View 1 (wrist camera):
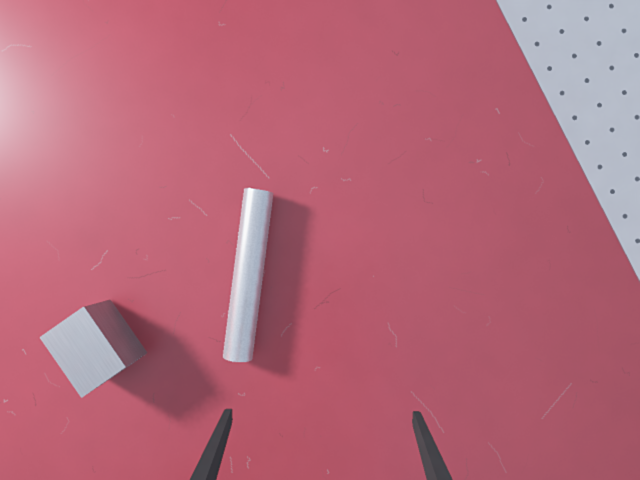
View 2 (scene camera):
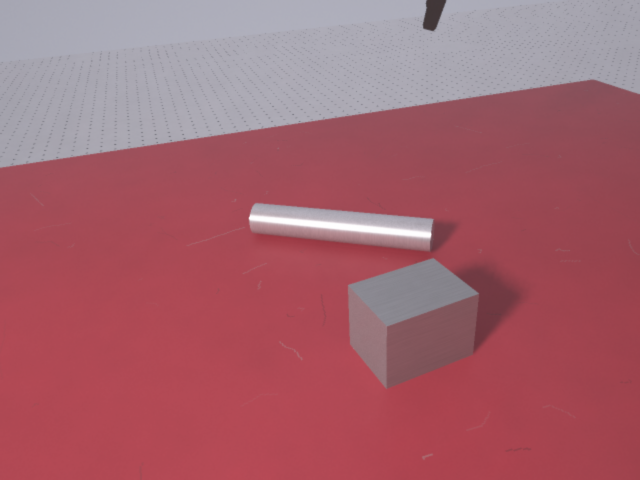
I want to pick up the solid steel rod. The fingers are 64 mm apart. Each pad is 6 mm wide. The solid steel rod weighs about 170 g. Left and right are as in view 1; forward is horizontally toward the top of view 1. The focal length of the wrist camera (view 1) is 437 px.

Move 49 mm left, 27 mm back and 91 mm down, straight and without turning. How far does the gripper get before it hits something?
All the way

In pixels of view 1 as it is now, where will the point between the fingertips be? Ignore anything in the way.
(236, 399)

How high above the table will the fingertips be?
15 mm
